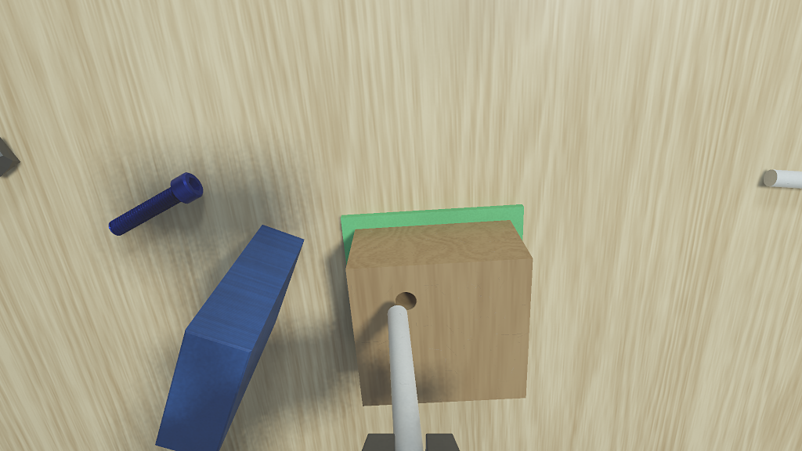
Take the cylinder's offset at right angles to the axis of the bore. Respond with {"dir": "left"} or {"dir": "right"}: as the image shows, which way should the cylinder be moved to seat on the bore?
{"dir": "right"}
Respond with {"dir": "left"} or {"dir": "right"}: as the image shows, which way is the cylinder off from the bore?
{"dir": "left"}
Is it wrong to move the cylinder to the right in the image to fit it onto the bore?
No
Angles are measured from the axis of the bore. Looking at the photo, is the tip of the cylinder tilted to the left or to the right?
To the left.
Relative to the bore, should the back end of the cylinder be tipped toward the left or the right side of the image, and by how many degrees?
Toward the left side, 3 degrees
